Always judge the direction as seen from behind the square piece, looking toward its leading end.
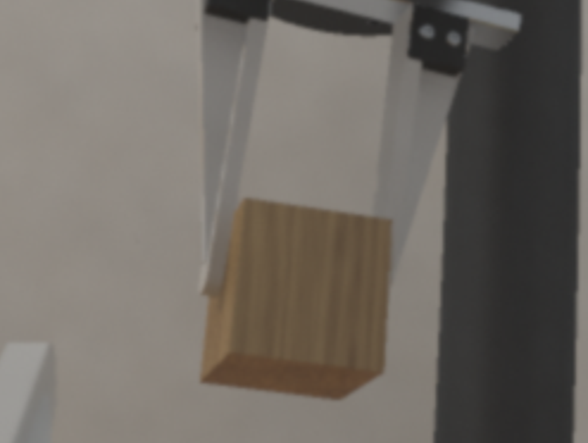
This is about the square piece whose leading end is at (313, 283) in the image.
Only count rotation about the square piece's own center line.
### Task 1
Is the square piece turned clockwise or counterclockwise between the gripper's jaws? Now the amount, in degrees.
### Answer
clockwise, 4 deg

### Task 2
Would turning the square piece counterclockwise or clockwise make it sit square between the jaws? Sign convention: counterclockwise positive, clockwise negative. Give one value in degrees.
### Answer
4
